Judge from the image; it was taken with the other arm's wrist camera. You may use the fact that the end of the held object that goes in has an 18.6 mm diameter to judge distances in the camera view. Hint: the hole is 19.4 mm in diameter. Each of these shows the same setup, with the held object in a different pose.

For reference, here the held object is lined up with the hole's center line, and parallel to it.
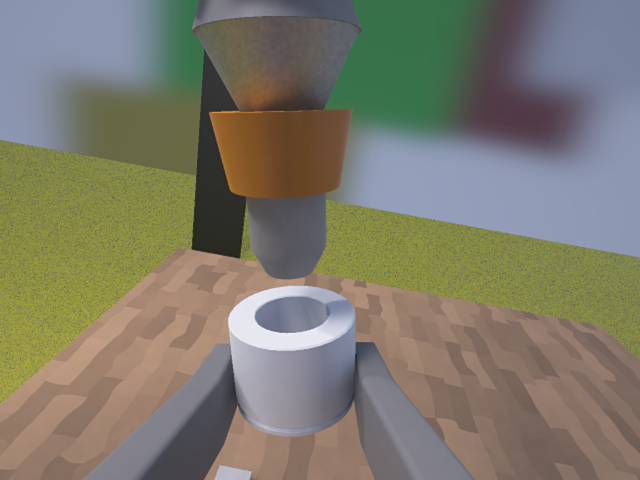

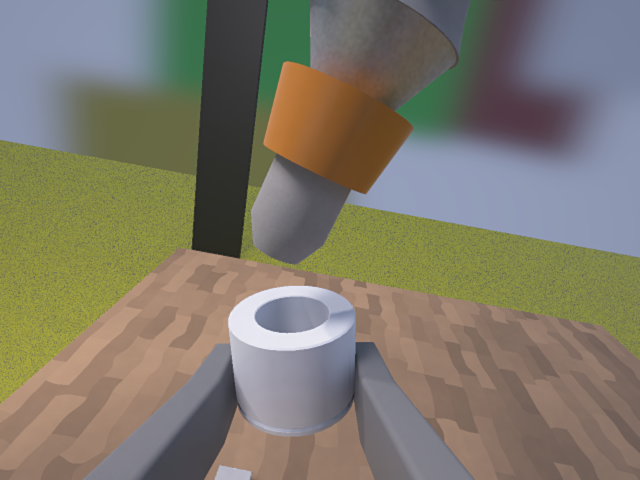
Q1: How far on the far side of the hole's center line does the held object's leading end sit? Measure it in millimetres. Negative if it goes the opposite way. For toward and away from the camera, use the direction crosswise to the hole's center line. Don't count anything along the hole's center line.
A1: -4
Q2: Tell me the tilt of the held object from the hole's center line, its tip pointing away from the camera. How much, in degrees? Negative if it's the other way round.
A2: -2
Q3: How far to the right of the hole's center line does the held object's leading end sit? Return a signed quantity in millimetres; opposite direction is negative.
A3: -3
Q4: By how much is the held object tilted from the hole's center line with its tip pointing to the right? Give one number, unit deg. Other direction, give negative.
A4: -27

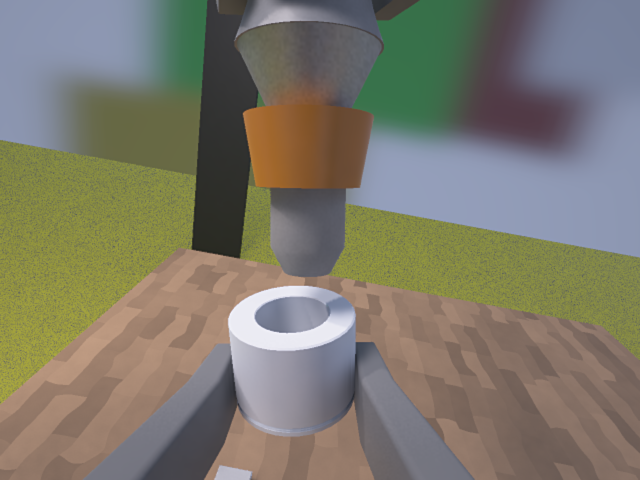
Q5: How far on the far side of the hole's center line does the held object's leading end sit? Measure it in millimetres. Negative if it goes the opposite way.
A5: 1
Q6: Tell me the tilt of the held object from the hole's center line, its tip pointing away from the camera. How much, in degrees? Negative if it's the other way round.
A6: -10
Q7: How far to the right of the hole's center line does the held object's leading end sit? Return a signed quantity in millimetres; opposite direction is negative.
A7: 4
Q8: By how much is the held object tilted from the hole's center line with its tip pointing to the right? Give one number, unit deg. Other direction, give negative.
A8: -3

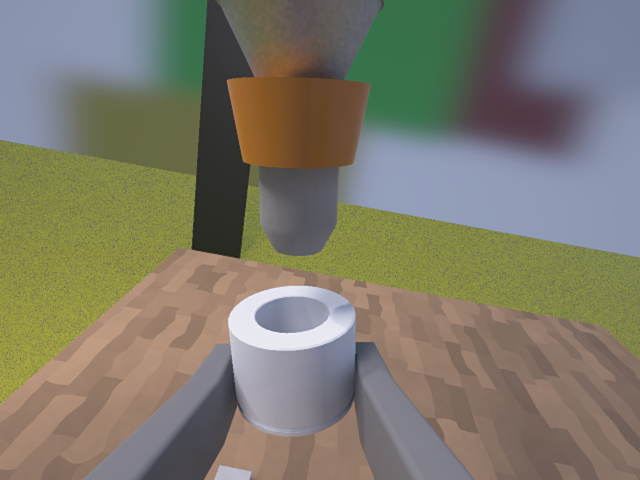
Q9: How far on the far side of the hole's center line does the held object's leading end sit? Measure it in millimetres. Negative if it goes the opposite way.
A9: 0
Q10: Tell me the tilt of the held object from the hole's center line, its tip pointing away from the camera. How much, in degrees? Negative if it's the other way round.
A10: -1
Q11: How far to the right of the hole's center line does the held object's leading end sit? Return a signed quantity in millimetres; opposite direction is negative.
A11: 2
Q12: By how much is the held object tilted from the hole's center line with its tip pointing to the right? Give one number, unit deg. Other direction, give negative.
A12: -3

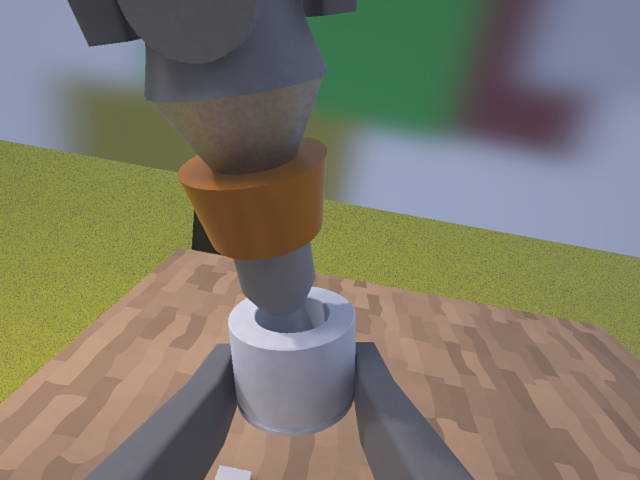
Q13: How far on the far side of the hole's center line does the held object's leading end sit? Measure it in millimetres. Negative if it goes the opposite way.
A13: 0
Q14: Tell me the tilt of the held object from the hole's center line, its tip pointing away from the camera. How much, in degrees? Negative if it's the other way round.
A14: 11
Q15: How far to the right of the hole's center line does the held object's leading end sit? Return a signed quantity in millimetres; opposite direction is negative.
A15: -2
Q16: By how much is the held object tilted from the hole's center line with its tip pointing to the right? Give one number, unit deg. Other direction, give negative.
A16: 6

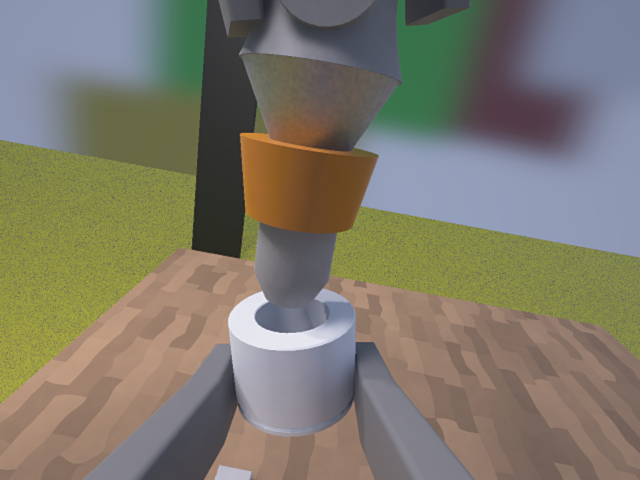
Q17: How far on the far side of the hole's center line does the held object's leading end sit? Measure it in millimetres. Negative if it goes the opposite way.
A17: -2
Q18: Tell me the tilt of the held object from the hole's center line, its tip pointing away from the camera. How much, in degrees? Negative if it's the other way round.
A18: -1
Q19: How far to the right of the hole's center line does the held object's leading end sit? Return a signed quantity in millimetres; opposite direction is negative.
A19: -1
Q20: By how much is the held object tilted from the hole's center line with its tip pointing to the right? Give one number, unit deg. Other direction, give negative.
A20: -10

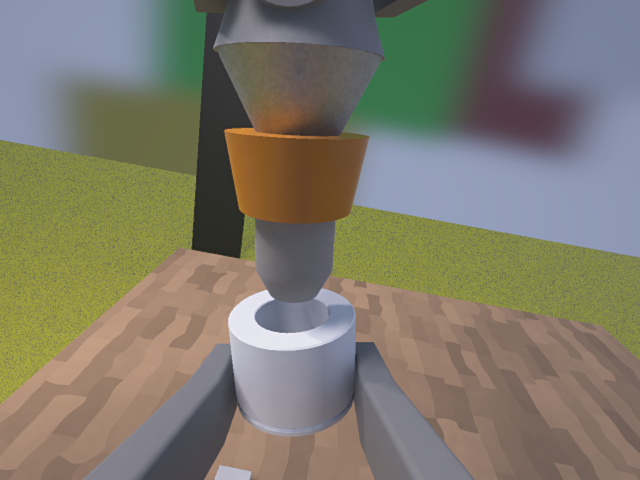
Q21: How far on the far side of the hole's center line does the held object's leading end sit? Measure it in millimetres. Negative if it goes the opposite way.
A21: -3
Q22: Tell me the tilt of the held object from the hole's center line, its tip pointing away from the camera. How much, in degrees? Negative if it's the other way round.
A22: 0
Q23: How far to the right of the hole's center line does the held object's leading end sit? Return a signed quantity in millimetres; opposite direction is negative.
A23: 1
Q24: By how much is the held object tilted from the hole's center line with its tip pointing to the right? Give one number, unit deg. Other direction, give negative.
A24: -4

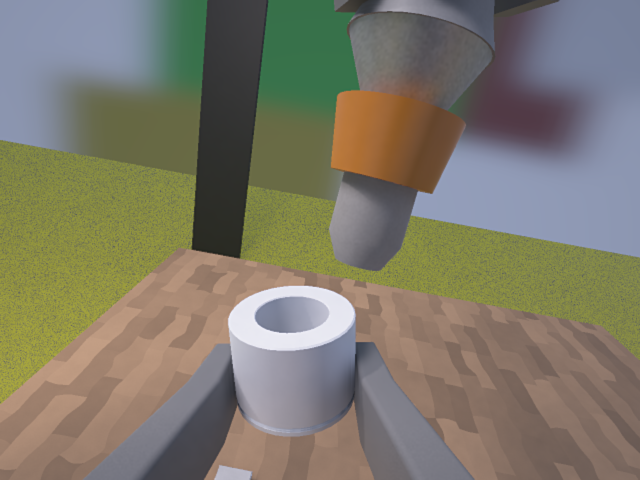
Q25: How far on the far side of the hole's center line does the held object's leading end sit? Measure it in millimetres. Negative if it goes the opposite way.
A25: 2
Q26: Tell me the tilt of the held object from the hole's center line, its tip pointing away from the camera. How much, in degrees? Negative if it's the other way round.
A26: -10
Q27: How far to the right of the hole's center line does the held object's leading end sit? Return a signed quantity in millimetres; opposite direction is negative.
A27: 17
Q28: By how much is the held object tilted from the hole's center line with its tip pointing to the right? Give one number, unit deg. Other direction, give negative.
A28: -16
